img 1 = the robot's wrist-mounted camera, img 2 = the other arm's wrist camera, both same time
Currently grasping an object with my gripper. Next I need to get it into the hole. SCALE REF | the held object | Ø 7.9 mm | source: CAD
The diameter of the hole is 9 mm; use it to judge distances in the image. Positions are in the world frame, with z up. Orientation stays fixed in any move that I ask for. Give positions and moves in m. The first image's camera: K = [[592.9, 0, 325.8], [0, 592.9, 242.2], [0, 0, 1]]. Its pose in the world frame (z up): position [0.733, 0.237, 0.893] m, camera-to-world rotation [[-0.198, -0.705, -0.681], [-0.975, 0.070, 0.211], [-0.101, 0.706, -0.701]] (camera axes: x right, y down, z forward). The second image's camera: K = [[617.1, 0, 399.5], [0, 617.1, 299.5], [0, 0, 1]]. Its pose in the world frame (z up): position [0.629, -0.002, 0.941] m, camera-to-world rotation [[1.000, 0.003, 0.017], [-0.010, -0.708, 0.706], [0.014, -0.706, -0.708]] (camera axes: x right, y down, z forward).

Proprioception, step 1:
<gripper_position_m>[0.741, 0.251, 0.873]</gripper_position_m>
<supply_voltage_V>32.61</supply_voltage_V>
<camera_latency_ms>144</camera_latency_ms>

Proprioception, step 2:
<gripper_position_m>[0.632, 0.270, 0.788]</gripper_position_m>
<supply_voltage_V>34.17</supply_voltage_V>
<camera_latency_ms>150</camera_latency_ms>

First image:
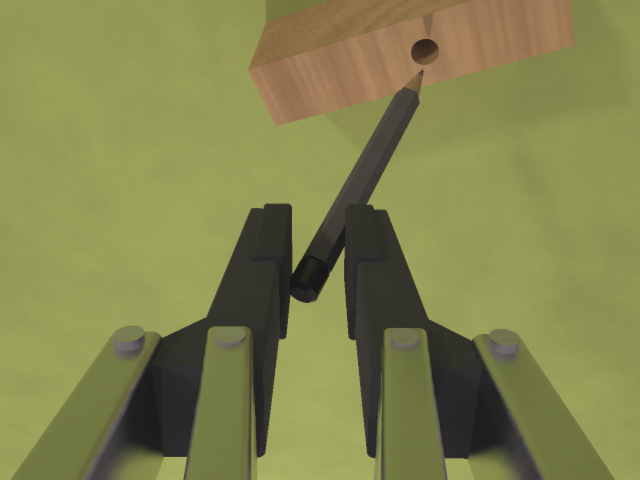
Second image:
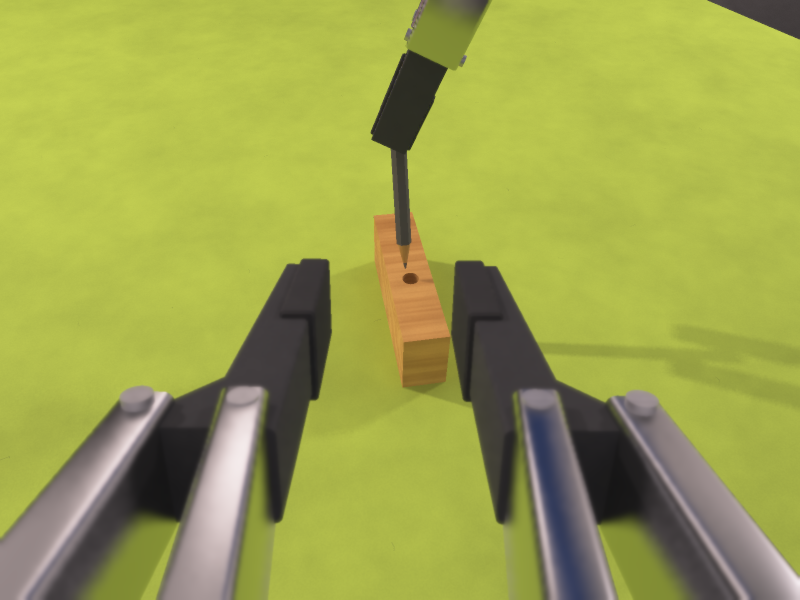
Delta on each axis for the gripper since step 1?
[-0.109, 0.019, -0.085]
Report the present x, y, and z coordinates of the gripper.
[0.632, 0.270, 0.788]
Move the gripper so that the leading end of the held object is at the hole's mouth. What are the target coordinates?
[0.635, 0.269, 0.782]
